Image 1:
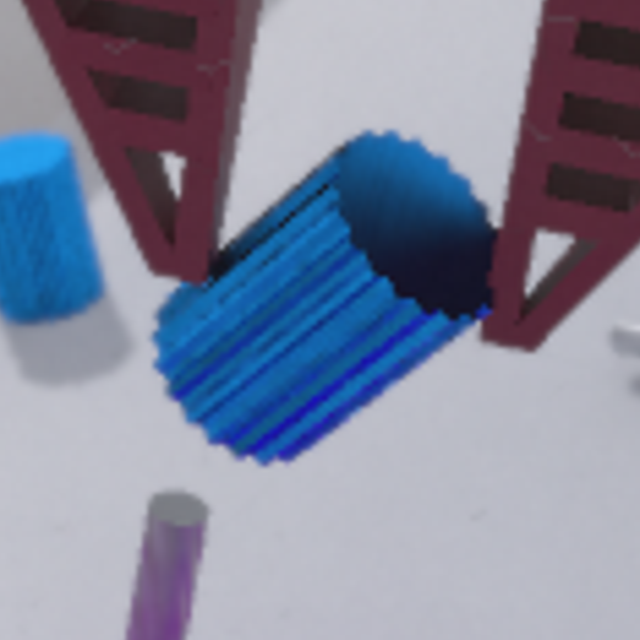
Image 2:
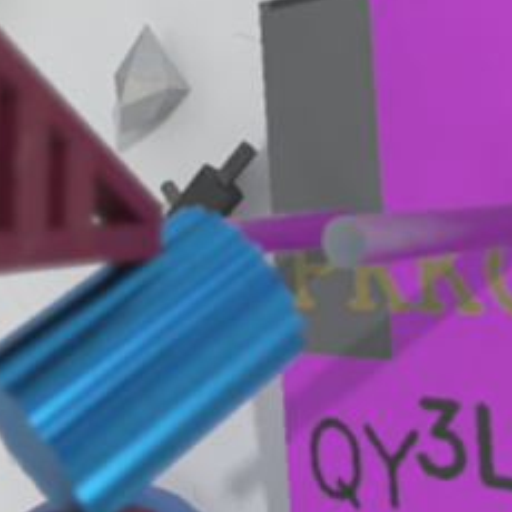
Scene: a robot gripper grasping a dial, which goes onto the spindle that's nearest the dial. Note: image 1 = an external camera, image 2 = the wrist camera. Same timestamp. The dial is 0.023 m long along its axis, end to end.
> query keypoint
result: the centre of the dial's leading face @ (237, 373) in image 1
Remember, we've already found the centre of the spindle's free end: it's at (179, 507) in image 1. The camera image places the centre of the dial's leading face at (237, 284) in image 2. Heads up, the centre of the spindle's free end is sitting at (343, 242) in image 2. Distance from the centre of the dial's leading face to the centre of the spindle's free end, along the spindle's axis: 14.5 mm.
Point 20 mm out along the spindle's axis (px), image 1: (216, 300)
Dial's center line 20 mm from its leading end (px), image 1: (393, 246)
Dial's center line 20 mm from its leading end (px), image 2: (59, 423)
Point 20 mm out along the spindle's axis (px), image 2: (202, 258)
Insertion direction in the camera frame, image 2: [0.72, -0.02, 0.70]
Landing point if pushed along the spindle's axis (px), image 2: (336, 270)
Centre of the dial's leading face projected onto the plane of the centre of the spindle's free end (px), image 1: (209, 521)
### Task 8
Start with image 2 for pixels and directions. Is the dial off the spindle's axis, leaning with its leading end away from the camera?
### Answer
No
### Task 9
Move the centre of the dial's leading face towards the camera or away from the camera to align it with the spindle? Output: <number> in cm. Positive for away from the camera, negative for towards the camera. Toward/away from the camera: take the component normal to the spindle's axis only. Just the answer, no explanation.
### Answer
-0.14
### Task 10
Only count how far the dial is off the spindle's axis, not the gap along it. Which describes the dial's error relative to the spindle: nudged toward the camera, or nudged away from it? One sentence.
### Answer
It's nudged away from the camera.
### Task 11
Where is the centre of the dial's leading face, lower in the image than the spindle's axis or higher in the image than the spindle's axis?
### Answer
Lower
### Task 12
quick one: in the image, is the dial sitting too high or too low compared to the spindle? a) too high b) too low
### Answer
b
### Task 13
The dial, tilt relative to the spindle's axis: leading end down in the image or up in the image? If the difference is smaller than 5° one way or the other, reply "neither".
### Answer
Up
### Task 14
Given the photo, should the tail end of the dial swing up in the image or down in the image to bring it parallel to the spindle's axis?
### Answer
Up
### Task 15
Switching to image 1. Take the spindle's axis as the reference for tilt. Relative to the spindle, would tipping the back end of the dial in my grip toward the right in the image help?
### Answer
No
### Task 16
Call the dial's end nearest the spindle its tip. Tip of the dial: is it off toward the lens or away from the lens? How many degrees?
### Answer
Away from the lens, 18°
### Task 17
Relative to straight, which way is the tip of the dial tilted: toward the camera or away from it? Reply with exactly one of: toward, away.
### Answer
away
